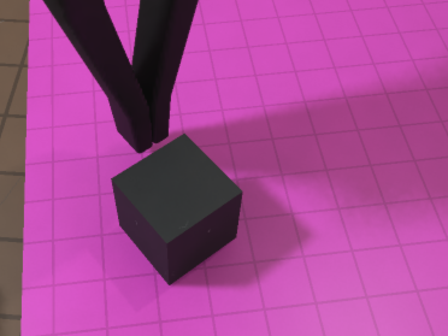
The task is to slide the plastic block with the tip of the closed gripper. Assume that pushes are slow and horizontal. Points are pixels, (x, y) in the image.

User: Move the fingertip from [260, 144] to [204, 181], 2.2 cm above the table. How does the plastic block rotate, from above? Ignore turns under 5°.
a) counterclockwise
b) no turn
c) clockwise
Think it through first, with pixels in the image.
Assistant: In the image, it goes mostly left.
The center of mass is at [176, 209]. Projected to the push's height, it's at [176, 199].
The push's line passes through the center of mass.
Pushing left, through the center of mass, slides it with almost no turn.
Answer: b
